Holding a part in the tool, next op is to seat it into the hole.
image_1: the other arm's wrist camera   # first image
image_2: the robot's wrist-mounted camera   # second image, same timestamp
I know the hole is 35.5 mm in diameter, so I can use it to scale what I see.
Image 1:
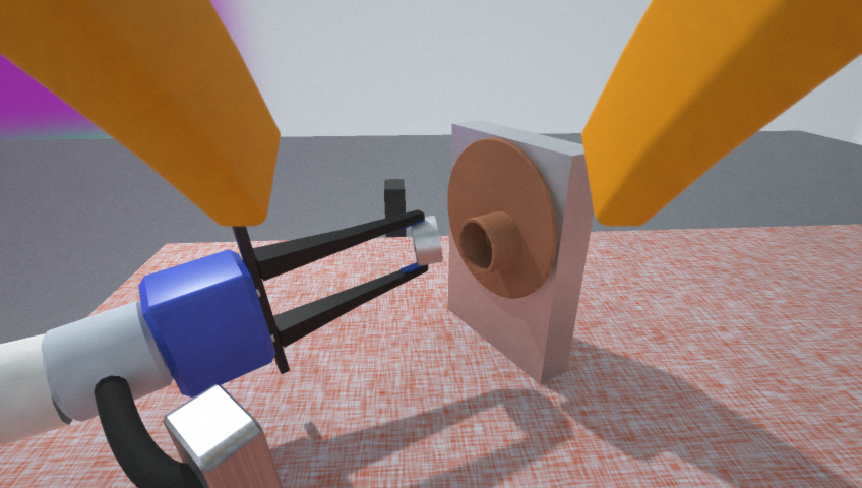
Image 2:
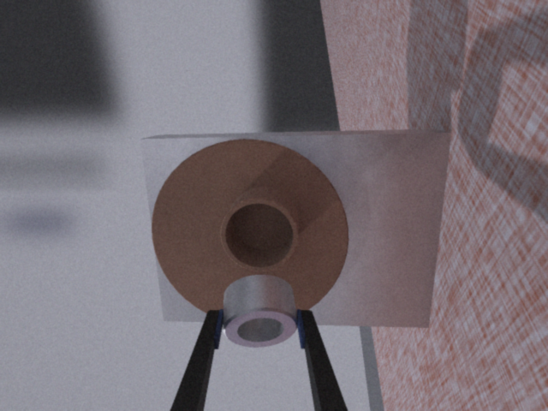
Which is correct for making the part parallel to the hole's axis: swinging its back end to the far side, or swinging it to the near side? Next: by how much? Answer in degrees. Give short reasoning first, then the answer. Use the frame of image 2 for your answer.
If it were straight, the part would be seen about 32° from end-on
It's seen about 56° from end-on
Its back end leans 56 - 32 = 24° to the far side, so its leading end points to the near side
Final answer: near side, 24°
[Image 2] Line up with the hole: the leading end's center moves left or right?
left
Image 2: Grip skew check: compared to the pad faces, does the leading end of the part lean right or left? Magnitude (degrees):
left, 4°
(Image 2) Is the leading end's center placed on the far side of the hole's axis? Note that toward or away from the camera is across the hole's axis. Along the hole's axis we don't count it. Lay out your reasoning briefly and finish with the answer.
Image 2: leading end at (258, 296), hole at (259, 236)
Image 1: leading end at (438, 238), hole at (475, 246)
Let g be the gap along the axis, d the offset away from image 2's camera, and s the offset to the right in image 2
s ≈ 7.2 mm
In image 2 it looks 28.6 mm out along the axis: 0.38 g + 0.92 d - 0.05 s = 28.6
In image 1 it looks 24.6 mm out along the axis: 0.82 g + 0.39 d + 0.41 s = 24.6
Solving: g = 14.2 mm, d = 25.6 mm
Final answer: yes
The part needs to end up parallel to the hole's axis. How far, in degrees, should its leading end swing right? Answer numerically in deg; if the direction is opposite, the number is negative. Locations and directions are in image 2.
14
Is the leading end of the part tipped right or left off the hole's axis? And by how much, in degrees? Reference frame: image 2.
left, 14°
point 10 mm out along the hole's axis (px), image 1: (464, 250)
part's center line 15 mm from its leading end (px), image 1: (417, 242)
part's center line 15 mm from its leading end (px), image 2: (260, 323)
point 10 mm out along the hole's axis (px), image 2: (256, 243)
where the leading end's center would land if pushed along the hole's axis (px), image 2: (261, 282)
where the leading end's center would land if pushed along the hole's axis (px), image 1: (453, 234)
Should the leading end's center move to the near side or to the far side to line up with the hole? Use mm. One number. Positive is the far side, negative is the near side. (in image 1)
-23.1
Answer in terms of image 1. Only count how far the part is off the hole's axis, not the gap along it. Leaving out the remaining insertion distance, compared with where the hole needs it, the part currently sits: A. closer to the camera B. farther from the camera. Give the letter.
B
